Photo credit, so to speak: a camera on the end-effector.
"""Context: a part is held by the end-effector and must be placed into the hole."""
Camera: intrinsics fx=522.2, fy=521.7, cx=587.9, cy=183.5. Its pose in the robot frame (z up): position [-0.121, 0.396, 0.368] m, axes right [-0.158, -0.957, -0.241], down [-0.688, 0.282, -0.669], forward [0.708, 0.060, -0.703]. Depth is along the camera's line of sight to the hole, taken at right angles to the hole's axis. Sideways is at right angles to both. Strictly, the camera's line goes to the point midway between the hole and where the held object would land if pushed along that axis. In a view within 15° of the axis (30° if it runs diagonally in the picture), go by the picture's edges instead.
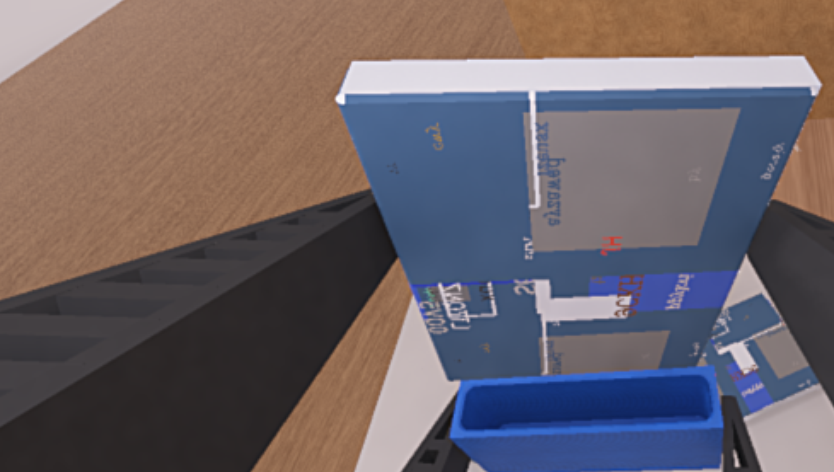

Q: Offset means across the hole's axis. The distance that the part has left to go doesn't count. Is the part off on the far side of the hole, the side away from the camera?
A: Yes
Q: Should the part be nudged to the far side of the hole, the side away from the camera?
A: No
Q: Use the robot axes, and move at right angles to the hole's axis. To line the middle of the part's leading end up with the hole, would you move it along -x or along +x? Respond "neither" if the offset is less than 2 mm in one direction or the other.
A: -x
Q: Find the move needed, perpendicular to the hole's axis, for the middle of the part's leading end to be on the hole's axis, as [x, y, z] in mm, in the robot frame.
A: [-7.4, 0.7, -0.1]
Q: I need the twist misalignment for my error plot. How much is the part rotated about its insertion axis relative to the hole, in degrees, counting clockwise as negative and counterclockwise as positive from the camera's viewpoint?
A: 5°
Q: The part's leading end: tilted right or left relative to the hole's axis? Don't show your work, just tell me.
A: left
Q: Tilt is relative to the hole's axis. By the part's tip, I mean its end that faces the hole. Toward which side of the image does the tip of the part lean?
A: Left
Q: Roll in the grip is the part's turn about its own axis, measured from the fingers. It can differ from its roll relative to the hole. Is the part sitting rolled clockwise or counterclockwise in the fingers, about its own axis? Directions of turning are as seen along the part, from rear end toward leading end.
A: counterclockwise
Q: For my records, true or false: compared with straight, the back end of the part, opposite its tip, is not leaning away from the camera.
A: True
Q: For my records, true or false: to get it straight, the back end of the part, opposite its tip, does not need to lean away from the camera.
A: False
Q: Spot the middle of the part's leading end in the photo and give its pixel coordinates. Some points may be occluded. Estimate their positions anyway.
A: (573, 359)
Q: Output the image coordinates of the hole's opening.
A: (582, 401)
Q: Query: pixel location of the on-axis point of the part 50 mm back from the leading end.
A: (577, 264)
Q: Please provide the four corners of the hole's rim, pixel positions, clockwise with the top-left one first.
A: (466, 385), (707, 372), (714, 419), (458, 430)
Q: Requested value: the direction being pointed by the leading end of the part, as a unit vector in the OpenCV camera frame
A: [-0.04, 0.68, 0.73]
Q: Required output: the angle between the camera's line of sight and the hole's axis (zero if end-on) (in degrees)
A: 23 degrees
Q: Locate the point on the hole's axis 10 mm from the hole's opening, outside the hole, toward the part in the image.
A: (576, 388)
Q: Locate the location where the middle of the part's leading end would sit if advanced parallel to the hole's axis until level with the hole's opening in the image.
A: (581, 378)
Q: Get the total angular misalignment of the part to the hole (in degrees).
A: 11 degrees
